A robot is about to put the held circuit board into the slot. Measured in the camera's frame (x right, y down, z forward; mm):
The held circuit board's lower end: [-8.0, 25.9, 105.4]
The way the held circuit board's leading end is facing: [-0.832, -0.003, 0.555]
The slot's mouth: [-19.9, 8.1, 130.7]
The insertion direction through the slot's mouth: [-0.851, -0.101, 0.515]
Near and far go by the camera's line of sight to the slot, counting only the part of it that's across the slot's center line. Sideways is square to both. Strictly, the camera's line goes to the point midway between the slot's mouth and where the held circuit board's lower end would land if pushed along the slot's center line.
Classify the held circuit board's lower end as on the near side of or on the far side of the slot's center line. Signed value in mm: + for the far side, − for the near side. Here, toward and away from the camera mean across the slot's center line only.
-11.2
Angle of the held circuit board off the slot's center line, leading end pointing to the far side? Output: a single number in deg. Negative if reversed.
4
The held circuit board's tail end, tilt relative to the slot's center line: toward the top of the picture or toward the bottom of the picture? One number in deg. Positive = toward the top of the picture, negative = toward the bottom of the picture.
5
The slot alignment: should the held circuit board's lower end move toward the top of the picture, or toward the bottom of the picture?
Up
